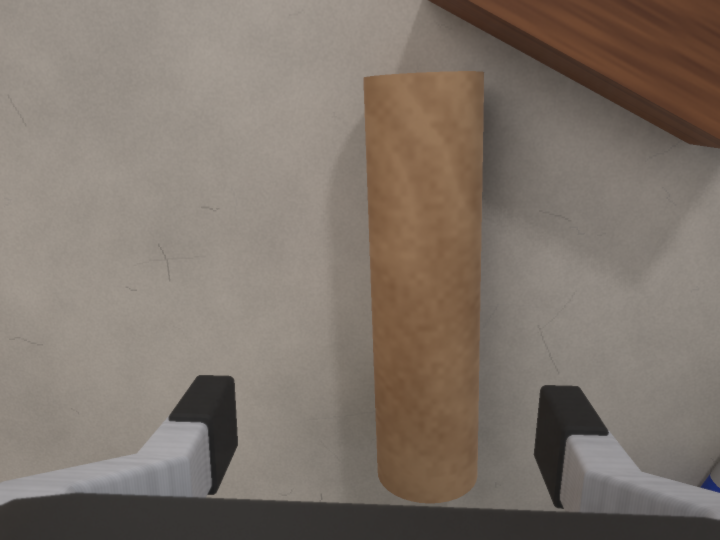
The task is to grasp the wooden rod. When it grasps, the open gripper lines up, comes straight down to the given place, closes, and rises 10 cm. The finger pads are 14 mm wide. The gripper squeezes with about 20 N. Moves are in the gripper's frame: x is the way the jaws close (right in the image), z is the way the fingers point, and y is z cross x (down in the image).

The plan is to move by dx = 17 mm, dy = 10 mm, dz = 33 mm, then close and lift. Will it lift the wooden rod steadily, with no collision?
Yes

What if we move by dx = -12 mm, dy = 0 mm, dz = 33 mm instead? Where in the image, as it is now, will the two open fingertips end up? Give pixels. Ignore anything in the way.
(223, 348) and (460, 354)

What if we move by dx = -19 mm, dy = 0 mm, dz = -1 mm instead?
(149, 410) and (446, 419)

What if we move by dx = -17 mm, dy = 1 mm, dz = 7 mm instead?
(172, 395) and (451, 403)
